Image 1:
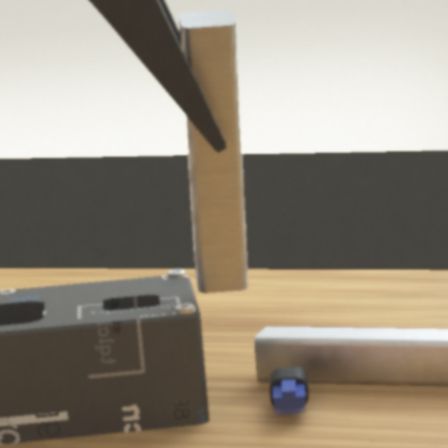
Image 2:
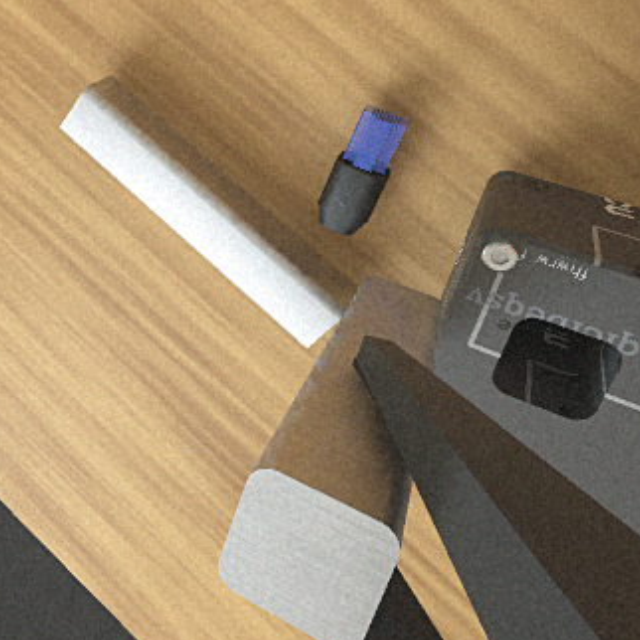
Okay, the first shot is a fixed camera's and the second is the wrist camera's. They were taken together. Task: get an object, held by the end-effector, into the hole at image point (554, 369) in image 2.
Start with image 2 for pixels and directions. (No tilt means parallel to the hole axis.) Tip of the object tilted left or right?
Left
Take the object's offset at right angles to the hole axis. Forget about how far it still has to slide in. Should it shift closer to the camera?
No
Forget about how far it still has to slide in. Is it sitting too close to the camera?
Yes
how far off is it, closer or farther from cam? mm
closer, 5.7 mm
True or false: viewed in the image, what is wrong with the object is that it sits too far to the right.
False
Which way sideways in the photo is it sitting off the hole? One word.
left
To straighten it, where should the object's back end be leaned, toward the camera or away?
It should be leaned away from the camera.
